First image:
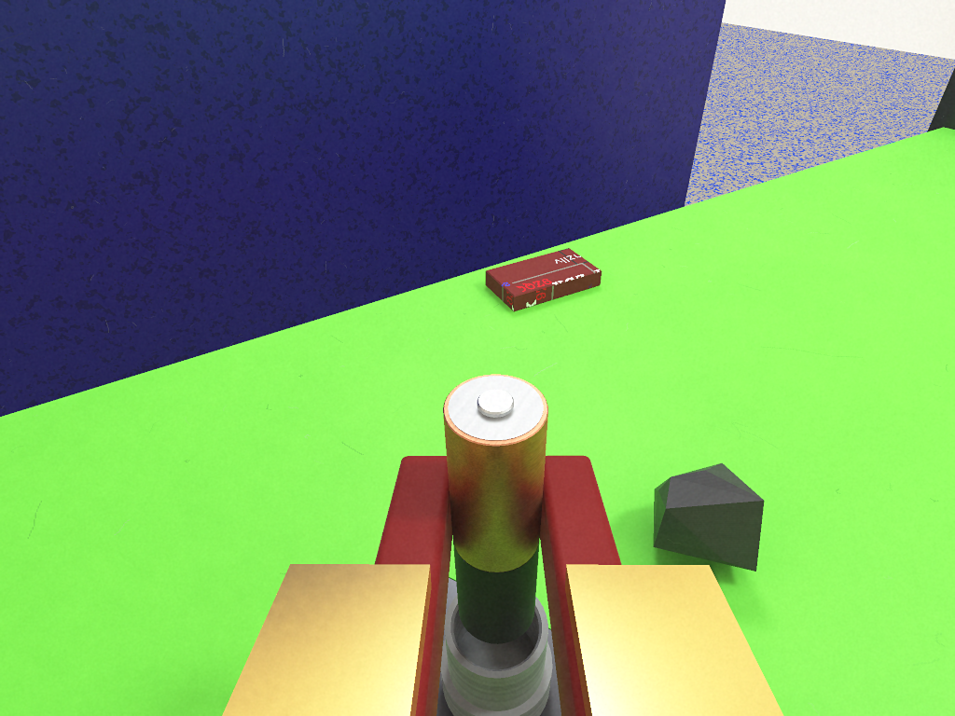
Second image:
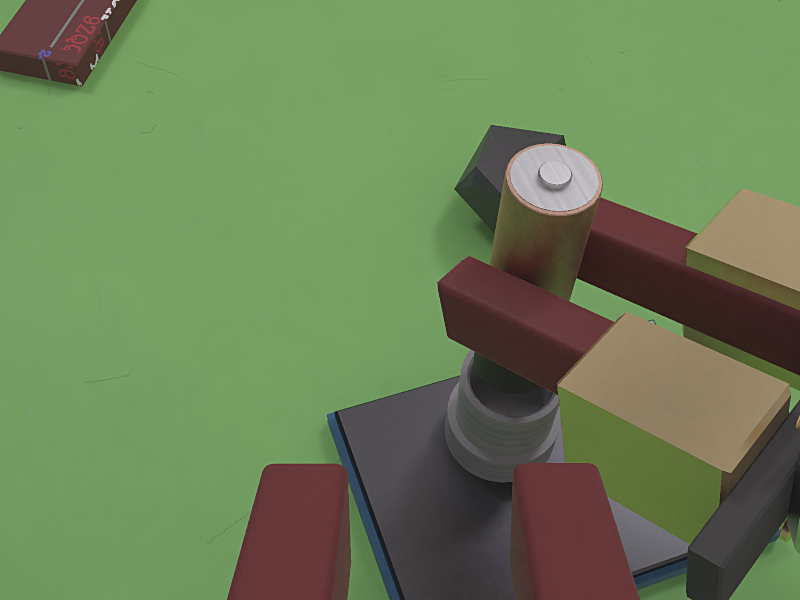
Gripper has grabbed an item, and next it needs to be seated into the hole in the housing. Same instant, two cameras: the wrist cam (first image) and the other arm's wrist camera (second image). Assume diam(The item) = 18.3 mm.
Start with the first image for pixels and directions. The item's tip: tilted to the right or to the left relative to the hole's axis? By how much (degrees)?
0°

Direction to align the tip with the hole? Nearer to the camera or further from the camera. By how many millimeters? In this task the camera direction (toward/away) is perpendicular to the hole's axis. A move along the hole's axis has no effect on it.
nearer, 1.3 mm

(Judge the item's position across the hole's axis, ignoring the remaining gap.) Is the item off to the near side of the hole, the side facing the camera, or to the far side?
far
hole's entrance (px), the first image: (496, 624)
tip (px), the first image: (496, 607)
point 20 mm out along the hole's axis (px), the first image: (496, 577)
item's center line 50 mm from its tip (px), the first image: (495, 465)
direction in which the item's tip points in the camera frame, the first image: [0.02, 0.79, 0.61]
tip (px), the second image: (511, 361)
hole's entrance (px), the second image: (512, 377)
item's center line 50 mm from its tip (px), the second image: (542, 228)
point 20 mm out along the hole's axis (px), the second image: (523, 331)
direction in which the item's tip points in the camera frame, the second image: [-0.03, 0.58, 0.81]
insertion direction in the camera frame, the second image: [-0.03, 0.59, 0.81]
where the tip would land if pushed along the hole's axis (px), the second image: (508, 374)
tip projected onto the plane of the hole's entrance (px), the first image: (496, 619)
